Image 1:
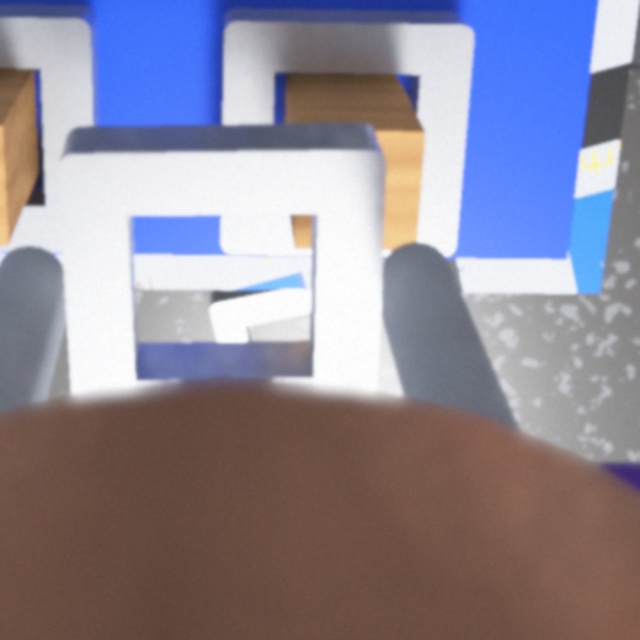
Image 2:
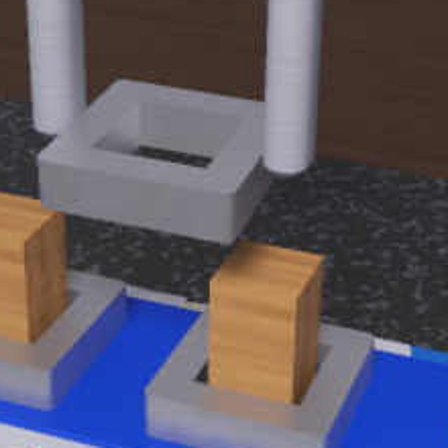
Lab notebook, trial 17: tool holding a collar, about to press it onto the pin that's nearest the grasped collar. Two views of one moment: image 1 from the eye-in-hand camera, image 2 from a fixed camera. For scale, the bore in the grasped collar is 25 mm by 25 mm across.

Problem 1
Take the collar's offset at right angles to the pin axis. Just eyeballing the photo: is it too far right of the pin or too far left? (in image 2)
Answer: It's too far left.
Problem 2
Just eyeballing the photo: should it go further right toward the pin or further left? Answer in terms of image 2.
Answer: It should go further right.
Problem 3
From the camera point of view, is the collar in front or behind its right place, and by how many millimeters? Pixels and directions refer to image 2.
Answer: Behind, 3.5 mm
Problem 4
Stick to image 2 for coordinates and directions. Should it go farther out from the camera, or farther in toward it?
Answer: Farther in toward the camera, 3.5 mm.
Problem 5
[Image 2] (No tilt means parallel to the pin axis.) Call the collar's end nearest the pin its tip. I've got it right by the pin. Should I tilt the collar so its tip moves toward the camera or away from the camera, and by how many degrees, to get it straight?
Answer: Tip toward the camera, 2.6°
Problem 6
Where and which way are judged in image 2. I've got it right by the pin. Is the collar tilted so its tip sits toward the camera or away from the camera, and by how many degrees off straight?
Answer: Tip away from the camera, 2.6°
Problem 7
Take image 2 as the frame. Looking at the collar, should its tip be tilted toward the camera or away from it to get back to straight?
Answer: toward
